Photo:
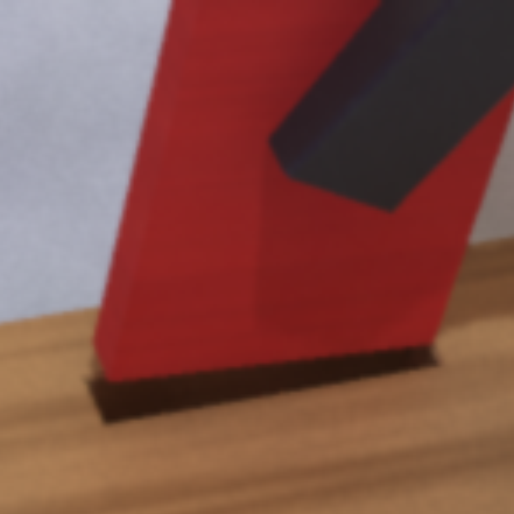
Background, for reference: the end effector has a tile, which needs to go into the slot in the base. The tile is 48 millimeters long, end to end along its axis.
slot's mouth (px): (264, 370)
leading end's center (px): (263, 344)
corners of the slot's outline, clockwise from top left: (86, 377), (418, 319), (440, 363), (105, 422)
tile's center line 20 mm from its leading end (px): (307, 191)
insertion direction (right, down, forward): [-0.05, 0.59, 0.81]
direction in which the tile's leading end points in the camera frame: [-0.12, 0.60, 0.79]
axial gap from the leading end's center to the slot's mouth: 2.5 mm
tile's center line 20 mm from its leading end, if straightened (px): (293, 194)
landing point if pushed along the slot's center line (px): (260, 362)
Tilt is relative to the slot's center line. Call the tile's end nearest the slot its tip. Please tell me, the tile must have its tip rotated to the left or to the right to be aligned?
To the right.
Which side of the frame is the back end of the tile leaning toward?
Right
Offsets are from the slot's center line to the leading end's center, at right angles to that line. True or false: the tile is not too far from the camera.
False
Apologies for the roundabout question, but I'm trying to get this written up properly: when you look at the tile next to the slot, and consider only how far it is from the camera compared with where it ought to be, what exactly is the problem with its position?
It's too far from the camera
